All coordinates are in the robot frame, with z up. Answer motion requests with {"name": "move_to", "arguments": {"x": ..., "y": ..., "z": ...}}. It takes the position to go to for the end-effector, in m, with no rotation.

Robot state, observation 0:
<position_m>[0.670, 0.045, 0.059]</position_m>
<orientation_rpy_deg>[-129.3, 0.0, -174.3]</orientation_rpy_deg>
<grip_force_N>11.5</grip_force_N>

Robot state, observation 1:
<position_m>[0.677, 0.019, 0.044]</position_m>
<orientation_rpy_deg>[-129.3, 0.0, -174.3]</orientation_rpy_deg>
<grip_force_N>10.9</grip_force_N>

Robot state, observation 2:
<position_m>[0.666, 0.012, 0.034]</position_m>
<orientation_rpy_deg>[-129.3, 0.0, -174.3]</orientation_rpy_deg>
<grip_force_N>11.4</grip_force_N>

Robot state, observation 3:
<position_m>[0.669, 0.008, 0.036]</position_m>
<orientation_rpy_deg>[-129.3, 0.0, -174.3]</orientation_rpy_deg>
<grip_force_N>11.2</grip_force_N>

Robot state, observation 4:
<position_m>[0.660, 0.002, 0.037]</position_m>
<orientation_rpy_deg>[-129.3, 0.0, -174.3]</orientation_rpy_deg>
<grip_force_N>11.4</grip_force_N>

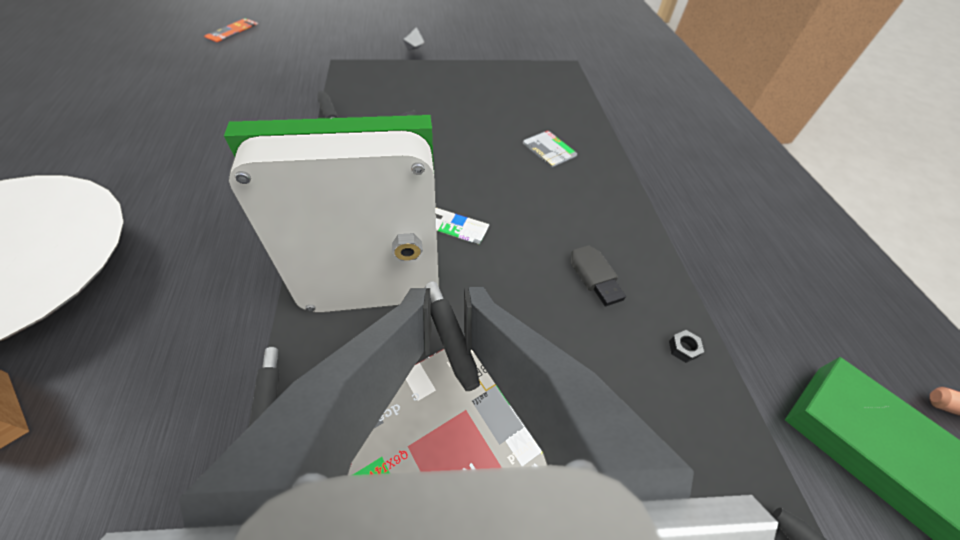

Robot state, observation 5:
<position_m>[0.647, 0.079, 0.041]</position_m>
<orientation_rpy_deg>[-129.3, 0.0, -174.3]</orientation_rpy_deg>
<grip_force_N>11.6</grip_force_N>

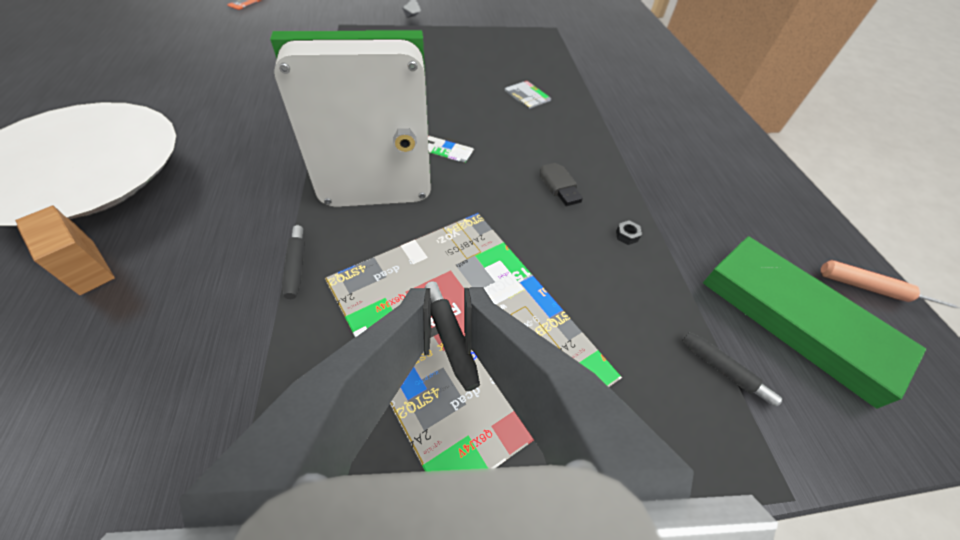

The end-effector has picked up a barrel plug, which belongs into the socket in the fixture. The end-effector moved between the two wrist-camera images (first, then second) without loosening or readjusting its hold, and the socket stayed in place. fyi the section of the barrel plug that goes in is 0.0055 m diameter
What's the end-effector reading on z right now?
0.041 m
